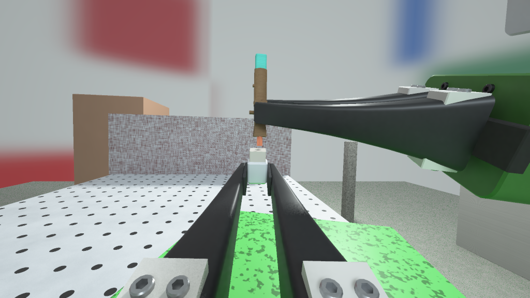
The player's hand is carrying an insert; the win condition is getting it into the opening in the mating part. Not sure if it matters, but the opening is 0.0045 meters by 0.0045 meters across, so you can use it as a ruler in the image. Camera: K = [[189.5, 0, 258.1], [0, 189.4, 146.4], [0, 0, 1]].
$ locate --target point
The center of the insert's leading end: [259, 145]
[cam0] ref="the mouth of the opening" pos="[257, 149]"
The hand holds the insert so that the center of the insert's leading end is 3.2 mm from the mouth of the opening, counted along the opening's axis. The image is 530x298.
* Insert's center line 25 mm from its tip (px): [260, 113]
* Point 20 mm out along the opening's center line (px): [258, 123]
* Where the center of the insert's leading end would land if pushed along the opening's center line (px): [259, 149]
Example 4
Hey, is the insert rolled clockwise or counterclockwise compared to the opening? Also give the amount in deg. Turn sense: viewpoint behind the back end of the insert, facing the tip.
Unclear from this view: probably between 43.0 degrees clockwise and 45.0 degrees counterclockwise. I'd look again from closer, or from another side.
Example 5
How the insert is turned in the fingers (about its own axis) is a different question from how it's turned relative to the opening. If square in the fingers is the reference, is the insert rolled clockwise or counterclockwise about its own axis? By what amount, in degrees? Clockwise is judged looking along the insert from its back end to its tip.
Unclear from this view: somewhere between 1.0 degrees counterclockwise and 89.0 degrees counterclockwise. A closer look or another angle would help.
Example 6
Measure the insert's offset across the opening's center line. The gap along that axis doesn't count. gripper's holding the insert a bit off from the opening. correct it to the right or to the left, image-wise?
to the left
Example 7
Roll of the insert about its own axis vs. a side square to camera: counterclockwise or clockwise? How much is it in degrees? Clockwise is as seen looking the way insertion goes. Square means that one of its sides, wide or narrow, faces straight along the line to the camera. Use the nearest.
Hard to tell from this view: somewhere between 63.0 degrees clockwise and 25.0 degrees counterclockwise. I'd look again from closer, or from another side.
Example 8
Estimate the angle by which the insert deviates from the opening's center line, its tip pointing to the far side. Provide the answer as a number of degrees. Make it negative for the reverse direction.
-13.3
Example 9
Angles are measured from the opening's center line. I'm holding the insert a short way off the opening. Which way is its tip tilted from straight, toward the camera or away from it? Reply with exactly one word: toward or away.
toward
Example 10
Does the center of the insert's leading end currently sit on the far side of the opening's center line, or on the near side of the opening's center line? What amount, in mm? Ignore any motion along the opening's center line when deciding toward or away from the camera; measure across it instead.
Hard to tell from this view: probably between 11.0 mm to the near side and 4.0 mm to the far side. I'd look again from closer, or from another side.
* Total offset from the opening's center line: 1.3 mm
